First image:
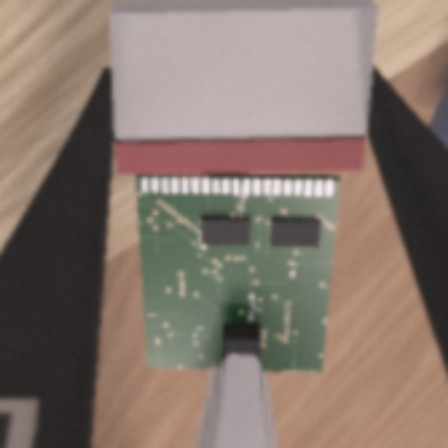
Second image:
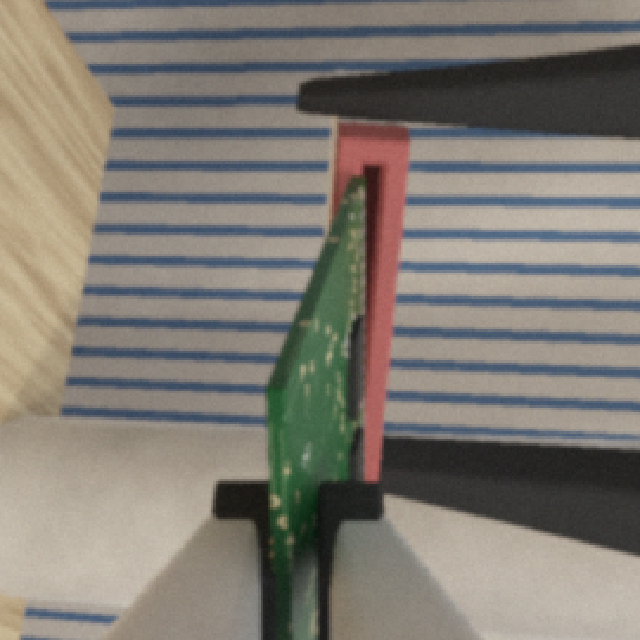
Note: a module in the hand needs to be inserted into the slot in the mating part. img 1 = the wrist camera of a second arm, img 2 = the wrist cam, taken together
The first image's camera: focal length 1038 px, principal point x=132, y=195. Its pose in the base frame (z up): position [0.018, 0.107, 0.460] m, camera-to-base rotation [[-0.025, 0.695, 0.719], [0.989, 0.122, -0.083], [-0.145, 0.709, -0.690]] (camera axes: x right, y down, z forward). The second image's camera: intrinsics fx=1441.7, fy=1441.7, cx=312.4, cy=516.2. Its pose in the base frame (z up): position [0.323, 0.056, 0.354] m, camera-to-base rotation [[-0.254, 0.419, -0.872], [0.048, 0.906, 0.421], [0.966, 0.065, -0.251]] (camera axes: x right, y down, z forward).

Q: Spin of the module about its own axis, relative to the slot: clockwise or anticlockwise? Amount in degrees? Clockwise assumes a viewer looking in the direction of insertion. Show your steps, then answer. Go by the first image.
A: Across its leading end, its midline runs from x=135, y=173 to x=339, y=177
Matched to the slot, that would run from x=135, y=178 to x=338, y=172
So it's rolled about 5° anticlockwise
Answer: 5 degrees anticlockwise
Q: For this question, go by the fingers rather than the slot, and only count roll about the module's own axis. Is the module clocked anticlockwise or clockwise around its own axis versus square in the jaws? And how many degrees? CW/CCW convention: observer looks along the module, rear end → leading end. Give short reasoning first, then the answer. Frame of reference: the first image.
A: Across its leading end, its midline runs from x=135, y=173 to x=339, y=177
Square in the fingers, that would run from x=135, y=175 to x=339, y=175
So it's rolled about 1° anticlockwise
Answer: 1 degree anticlockwise
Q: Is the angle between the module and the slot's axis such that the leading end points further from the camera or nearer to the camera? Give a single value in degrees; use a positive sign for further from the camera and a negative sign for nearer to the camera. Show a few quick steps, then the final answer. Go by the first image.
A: Leading end at x=236, y=175
30 mm back along its center line: x=235, y=285
If it were straight, that would be at x=233, y=298
The difference has a component of 11.9 px further from the camera
At about 2.82 px/mm, that's 11.9 / 2.82 = 4.2 mm
Its rear end leans asin(4.2 / 30) = 8° that way, so its leading end points nearer to the camera
Answer: -8
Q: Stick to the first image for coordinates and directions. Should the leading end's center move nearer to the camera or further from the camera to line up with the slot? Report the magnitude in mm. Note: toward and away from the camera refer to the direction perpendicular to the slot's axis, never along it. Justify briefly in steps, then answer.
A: The first image: leading end at x=236, y=175, slot at x=237, y=163
The second image: leading end at x=358, y=336, slot at x=358, y=328
Let g be the gap along the axis, d the offset away from the first image's camera, and s the offset to the right in the first image
s ≈ -0.1 mm
In the first image it looks 2.4 mm out along the axis: 0.87 g - 0.49 d = 2.4
In the second image it looks -0.1 mm across the axis (right is positive): -1.0 d - 0.06 s = -0.1
Solving: g = 2.8 mm, d = 0.1 mm
Answer: 0.1 mm nearer
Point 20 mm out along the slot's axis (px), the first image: x=235, y=248
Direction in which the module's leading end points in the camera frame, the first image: [-0.05, -0.77, -0.63]
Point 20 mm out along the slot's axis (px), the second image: x=362, y=399
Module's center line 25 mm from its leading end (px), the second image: x=330, y=430
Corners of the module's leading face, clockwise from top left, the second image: x=351, y=176, x=365, y=176, x=364, y=479, x=352, y=478
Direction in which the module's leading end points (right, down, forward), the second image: [0.15, -0.51, 0.85]
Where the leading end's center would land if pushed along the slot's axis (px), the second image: x=357, y=327
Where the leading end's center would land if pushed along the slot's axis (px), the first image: x=236, y=163
